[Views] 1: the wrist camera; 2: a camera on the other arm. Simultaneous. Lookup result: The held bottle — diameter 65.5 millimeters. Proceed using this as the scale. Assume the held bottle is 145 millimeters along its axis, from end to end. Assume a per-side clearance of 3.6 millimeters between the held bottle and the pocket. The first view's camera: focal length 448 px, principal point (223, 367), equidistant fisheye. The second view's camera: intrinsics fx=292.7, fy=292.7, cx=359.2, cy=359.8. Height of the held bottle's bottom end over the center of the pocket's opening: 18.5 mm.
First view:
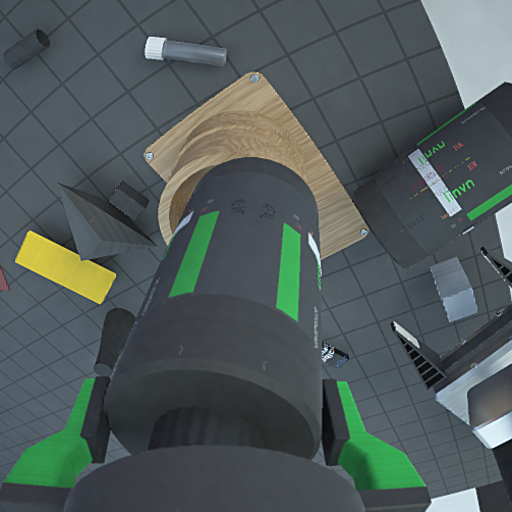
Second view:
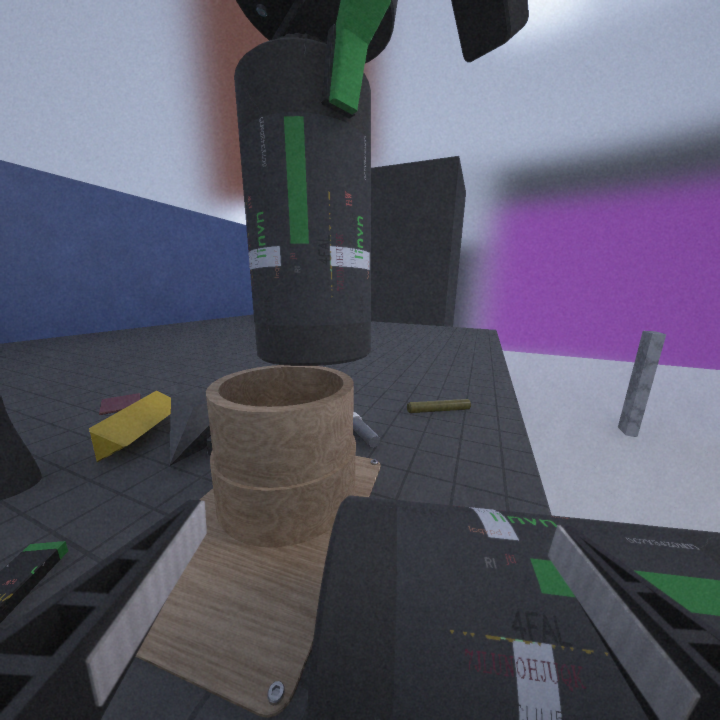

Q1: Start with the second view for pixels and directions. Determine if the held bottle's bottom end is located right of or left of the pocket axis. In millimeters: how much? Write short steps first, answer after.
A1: Leading end at (315, 354), pocket at (284, 382)
Gap along the axis ≈ 18.5 mm
Pushed straight in, it lands at (316, 383)
Its miss has a component of 32.2 px right
Scale that way ≈ 1.68 px/mm
Offset = 32.2 / 1.68 = 19.2 mm
=> right, 19.2 mm
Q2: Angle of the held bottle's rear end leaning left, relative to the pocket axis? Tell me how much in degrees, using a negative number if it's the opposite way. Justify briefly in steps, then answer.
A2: Leading end at (315, 354)
50 mm back along its center line: (312, 265)
If it were straight, that would be at (314, 265)
The difference has a component of 1.7 px left
At about 1.83 px/mm, that's 1.7 / 1.83 = 0.9 mm
Its rear end leans asin(0.9 / 50) = 1° that way, so its leading end points right
=> 1
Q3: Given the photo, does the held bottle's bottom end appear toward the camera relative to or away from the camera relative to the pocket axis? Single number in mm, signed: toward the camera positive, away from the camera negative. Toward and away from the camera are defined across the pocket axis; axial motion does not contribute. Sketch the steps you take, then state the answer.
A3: The second view: leading end at (315, 354), pocket at (284, 382)
The first view: leading end at (253, 215), pocket at (232, 222)
Let g be the gap along the axis, d the offset away from the second view's camera, and s the offset to the right in the second view
s ≈ 19.2 mm
In the second view it looks 15.7 mm out along the axis: 0.95 g + 0.32 d - 0.02 s = 15.7
In the first view it looks 10.0 mm across the axis (right is positive): -0.96 d + 0.27 s = 10.0
Solving: g = 18.6 mm, d = -5.0 mm
=> 5.0
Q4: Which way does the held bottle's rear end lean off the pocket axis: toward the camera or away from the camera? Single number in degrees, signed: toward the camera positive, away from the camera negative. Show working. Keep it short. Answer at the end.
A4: If it were straight, the held bottle would be seen about 77° from end-on
It's seen about 79° from end-on
Its rear end leans 79 - 77 = 2° away from the camera, so its leading end points toward the camera
=> -2
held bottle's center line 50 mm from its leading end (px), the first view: (242, 271)
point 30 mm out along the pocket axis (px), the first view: (227, 251)
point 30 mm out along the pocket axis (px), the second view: (281, 334)
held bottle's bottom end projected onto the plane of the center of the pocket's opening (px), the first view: (255, 198)
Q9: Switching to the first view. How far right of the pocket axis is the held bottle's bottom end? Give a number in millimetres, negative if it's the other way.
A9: 10.7
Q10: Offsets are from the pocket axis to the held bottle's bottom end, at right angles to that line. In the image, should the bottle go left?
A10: Yes
